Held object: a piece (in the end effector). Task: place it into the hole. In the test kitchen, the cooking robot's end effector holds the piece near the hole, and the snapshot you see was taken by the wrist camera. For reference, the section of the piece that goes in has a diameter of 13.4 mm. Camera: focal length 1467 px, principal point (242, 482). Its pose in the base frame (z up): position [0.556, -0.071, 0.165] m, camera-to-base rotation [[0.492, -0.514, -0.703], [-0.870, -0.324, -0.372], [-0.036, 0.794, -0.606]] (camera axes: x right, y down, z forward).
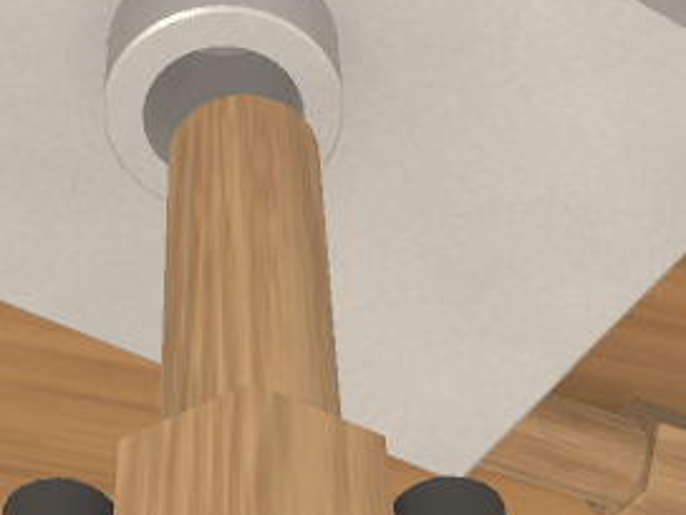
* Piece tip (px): (244, 160)
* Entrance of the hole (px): (223, 118)
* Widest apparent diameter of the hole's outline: 161 px
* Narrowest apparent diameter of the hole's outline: 138 px
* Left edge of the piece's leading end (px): (168, 161)
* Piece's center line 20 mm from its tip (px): (247, 310)
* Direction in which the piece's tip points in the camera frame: [-0.01, -0.74, 0.67]
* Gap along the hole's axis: 6 mm
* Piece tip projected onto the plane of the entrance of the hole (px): (243, 123)
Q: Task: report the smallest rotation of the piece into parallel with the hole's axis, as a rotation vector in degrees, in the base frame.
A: [0, 0, 0]
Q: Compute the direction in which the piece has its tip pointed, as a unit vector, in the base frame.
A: [-0.10, 0.00, -0.99]
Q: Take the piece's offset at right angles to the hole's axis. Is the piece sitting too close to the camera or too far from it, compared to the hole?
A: Too far
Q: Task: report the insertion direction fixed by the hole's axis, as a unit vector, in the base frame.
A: [-0.10, 0.00, -0.99]
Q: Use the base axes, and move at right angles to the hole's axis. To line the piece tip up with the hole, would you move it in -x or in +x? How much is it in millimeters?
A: 0 mm
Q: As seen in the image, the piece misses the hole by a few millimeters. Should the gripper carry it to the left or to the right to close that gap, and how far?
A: To the left, 2 mm
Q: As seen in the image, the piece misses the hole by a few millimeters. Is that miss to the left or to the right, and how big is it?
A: To the right, 2 mm
